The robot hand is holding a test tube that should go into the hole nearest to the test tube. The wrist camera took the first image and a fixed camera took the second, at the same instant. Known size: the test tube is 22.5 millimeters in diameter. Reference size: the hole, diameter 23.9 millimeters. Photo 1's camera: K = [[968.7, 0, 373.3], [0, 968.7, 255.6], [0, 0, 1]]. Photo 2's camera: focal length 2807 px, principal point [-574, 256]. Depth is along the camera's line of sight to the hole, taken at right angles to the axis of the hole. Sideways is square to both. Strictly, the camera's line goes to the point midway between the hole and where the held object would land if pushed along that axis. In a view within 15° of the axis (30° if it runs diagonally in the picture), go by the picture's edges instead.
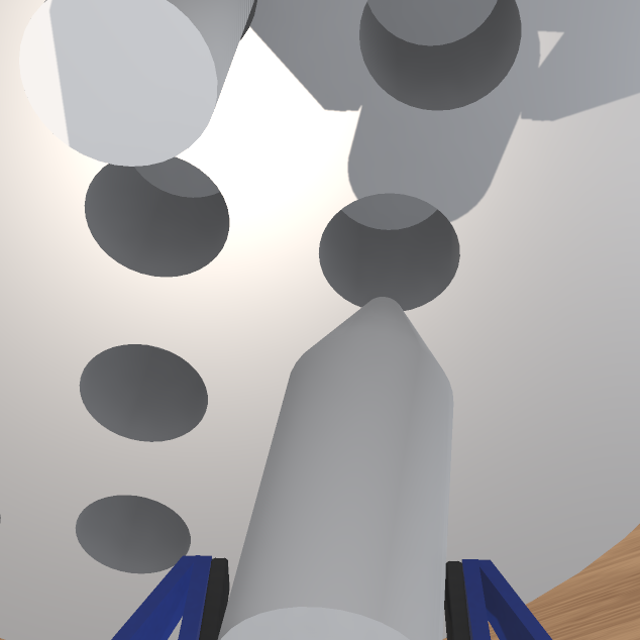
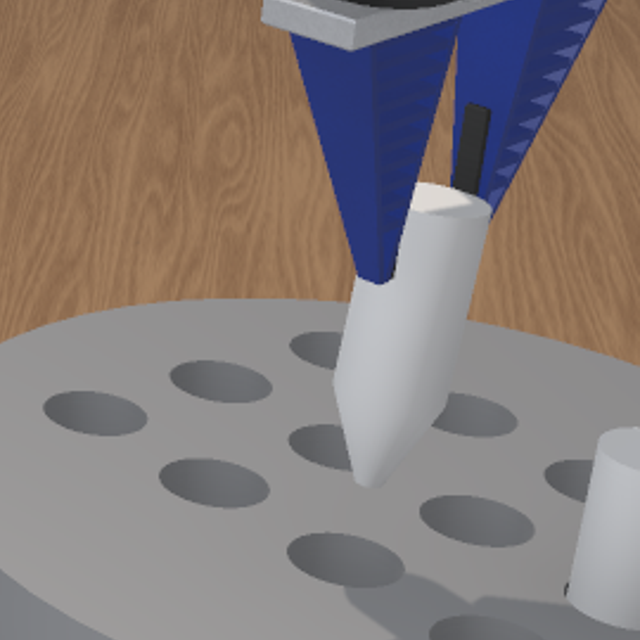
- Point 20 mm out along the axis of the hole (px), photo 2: [360, 475]
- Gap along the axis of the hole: 19 mm
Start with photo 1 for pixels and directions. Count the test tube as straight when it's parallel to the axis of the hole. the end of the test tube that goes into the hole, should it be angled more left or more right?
left
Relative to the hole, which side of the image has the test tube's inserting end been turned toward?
Right
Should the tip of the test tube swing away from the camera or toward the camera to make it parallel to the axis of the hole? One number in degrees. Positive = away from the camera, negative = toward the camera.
-0.4
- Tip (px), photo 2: [368, 482]
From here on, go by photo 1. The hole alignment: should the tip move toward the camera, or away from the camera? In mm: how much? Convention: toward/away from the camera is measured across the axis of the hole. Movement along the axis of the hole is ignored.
Away, 2 mm
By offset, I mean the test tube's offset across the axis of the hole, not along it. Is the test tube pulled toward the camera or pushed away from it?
pulled
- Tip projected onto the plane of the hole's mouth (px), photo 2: [354, 561]
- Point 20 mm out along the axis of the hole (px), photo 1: [389, 326]
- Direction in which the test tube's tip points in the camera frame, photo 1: [0.10, -0.53, 0.84]
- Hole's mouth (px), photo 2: [345, 559]
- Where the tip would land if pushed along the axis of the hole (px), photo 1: [384, 246]
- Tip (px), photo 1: [383, 312]
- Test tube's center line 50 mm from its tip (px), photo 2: [420, 257]
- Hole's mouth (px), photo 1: [389, 255]
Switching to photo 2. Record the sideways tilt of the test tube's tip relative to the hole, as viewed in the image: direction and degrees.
Left, 2.8°
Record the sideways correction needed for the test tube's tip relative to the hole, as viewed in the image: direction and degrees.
Right, 2.8°
